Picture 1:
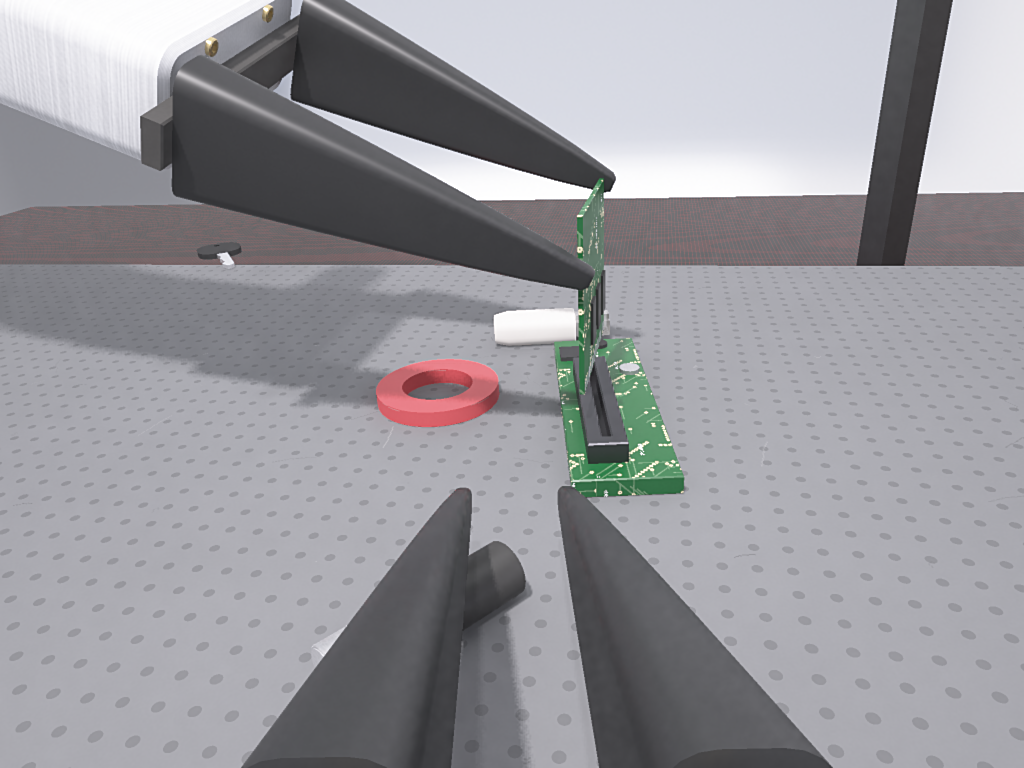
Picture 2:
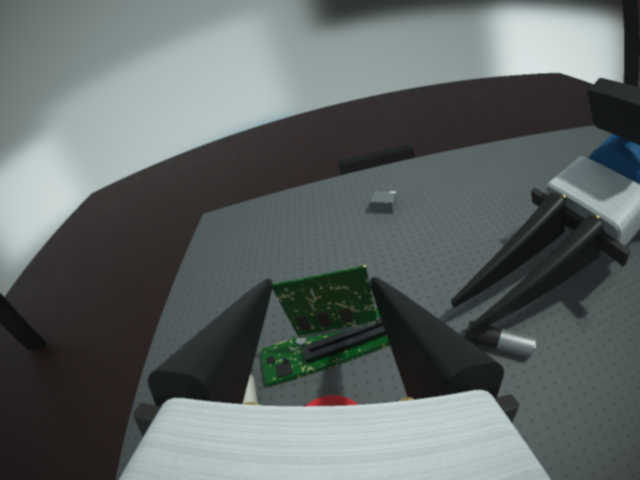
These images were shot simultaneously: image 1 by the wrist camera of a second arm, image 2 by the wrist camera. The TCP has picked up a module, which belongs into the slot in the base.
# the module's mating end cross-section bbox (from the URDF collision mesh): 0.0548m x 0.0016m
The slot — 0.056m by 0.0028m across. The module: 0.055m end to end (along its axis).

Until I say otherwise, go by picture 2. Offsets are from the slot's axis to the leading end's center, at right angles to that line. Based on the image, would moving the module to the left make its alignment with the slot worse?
Yes
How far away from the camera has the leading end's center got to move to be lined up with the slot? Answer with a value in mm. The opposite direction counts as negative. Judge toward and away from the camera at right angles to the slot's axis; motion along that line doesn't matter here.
1
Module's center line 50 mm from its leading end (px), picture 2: [319, 281]
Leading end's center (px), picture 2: [338, 331]
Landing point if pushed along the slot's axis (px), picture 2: [341, 340]
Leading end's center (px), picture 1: [592, 358]
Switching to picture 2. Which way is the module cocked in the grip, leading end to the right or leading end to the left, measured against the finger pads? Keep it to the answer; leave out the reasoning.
Right
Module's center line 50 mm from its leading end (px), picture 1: [591, 211]
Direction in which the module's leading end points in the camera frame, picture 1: [0.05, 0.90, 0.43]
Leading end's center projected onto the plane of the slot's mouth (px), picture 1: [592, 389]
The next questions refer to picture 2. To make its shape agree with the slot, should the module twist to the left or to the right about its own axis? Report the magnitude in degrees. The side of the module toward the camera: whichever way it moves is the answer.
Right, 12°
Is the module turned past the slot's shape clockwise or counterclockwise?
clockwise
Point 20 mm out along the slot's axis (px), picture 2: [340, 321]
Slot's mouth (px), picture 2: [346, 337]
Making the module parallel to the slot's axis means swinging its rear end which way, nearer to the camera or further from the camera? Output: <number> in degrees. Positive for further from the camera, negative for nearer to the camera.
0
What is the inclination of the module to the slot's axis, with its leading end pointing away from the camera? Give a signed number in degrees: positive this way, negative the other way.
0
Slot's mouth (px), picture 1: [597, 394]
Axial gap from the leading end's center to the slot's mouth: 12 mm
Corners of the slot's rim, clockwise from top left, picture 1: [586, 361], [593, 361], [611, 435], [602, 435]
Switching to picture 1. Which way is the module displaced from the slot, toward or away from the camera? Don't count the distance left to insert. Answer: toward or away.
away
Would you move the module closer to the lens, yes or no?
Yes
